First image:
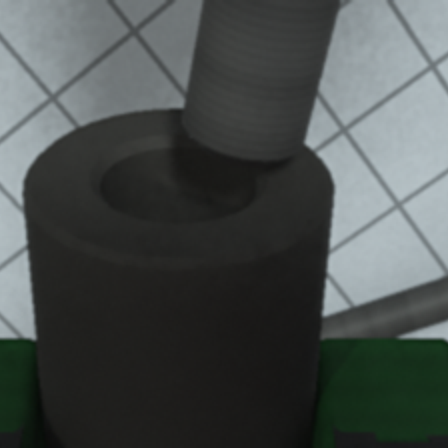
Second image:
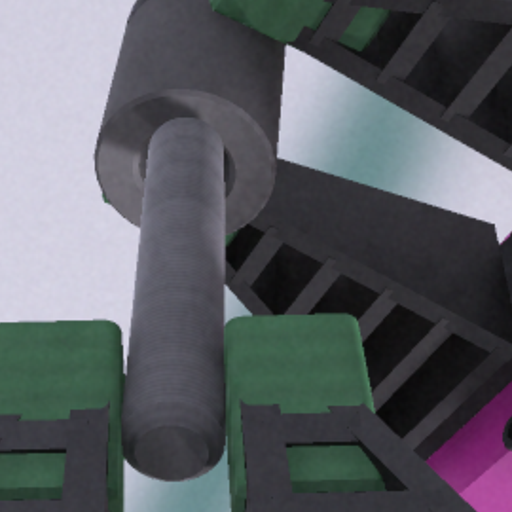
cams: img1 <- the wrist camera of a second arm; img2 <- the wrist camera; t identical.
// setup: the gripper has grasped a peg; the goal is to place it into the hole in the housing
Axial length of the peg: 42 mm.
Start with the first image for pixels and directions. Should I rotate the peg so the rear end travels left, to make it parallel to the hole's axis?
yes
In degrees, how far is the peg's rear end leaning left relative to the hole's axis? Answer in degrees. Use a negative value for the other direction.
-9.4
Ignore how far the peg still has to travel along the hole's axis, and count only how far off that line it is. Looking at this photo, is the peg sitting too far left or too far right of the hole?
It's sitting too far right.
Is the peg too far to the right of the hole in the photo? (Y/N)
Y
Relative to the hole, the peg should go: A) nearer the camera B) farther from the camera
A
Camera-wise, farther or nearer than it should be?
Farther
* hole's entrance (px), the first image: (178,176)
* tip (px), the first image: (239,146)
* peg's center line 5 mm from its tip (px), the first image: (258,58)
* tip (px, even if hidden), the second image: (186,147)
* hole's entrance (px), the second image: (184,172)
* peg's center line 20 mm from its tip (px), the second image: (180,266)
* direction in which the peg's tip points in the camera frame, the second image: [0.03, -0.65, 0.76]
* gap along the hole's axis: 1 mm
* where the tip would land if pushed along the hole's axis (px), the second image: (187,139)
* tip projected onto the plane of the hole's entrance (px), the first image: (238,165)
